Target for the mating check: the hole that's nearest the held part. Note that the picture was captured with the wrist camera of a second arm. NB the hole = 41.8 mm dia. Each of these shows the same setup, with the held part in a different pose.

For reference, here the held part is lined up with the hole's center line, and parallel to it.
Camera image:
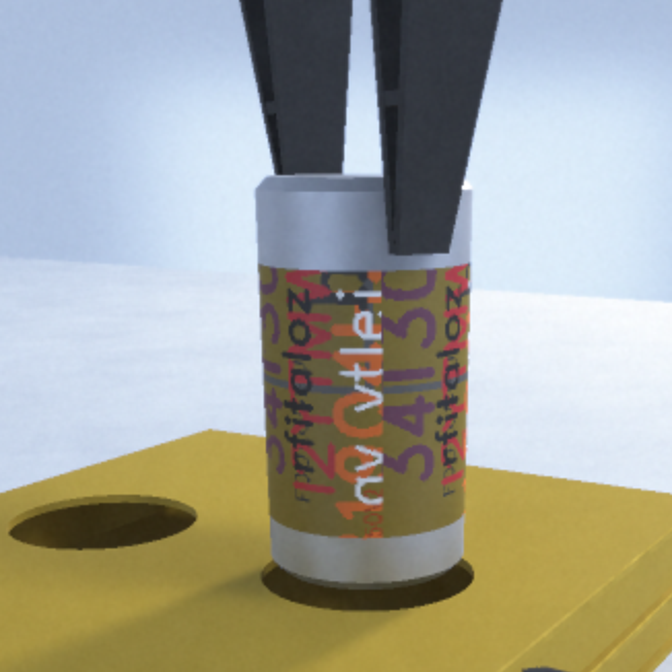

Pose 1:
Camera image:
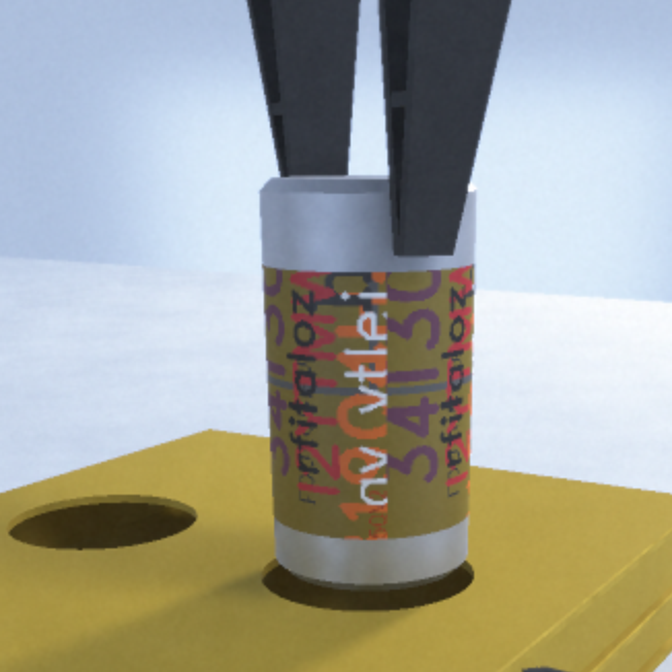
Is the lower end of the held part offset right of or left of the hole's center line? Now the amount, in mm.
1 mm right
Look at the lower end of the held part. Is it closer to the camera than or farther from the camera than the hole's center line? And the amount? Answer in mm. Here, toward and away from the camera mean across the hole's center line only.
0 mm
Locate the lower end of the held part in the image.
[371, 561]
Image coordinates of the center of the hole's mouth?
[367, 572]
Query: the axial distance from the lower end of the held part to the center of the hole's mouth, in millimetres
2

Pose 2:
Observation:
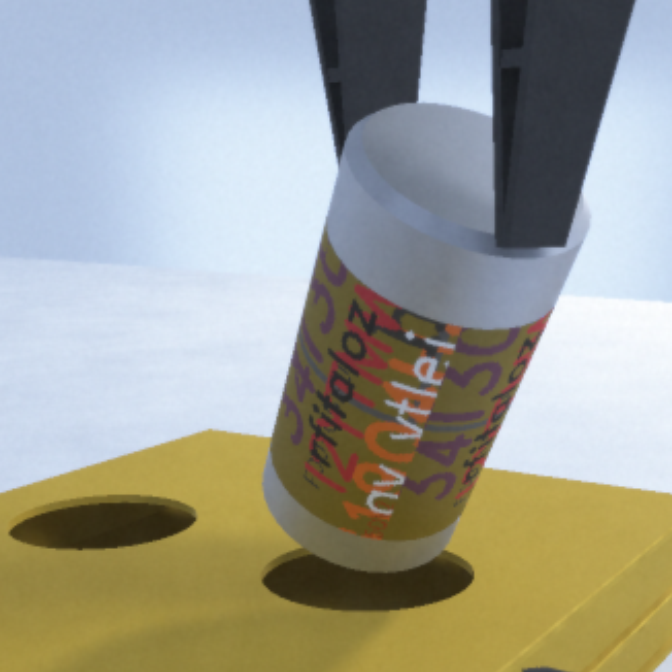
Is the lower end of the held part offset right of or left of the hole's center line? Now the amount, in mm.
2 mm left
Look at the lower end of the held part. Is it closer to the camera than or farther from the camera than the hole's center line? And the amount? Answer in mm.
3 mm closer
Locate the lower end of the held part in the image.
[358, 504]
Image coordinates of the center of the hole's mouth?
[367, 572]
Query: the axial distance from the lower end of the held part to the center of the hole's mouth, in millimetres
15

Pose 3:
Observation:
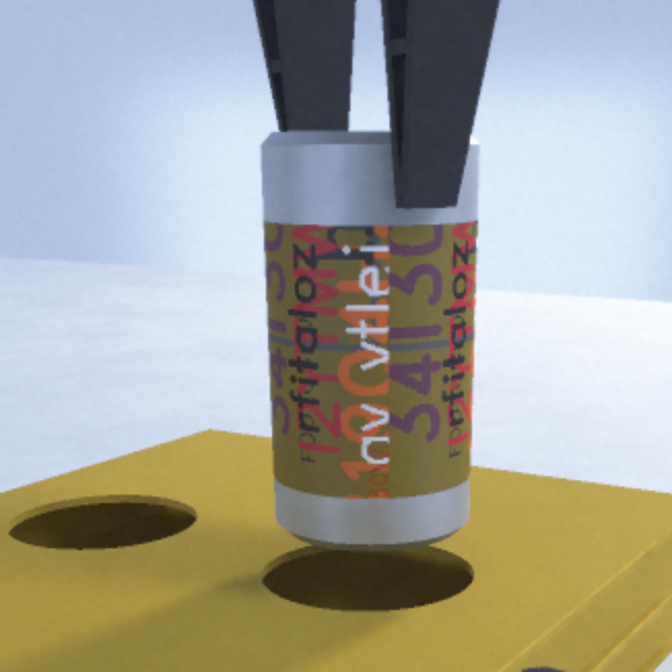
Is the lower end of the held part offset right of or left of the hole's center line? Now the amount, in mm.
1 mm right
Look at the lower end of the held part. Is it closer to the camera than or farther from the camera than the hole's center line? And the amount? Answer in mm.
1 mm farther
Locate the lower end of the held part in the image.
[372, 524]
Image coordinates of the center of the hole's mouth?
[367, 572]
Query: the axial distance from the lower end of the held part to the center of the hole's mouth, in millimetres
9

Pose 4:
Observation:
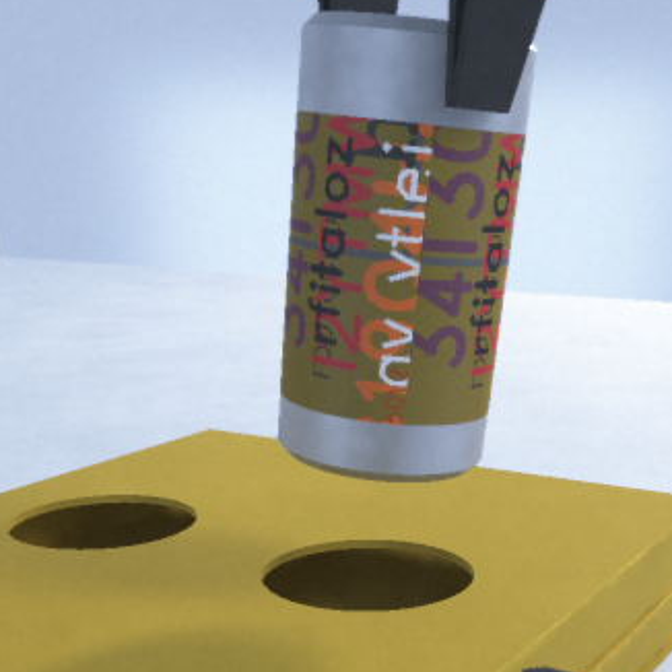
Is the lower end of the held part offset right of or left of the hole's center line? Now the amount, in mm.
2 mm right
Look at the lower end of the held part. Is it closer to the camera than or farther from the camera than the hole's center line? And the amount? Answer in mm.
6 mm closer
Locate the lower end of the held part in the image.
[379, 455]
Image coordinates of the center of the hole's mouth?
[367, 572]
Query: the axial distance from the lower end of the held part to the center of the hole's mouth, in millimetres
25

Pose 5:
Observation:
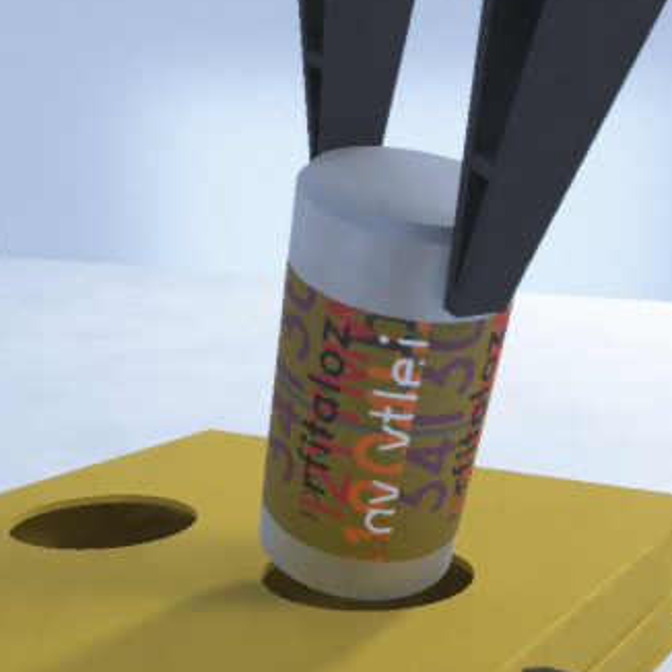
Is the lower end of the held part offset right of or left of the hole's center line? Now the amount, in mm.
3 mm left
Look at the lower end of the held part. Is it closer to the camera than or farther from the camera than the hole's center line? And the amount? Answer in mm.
1 mm closer
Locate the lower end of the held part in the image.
[354, 547]
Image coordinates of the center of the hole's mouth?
[367, 572]
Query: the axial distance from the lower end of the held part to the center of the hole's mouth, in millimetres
6
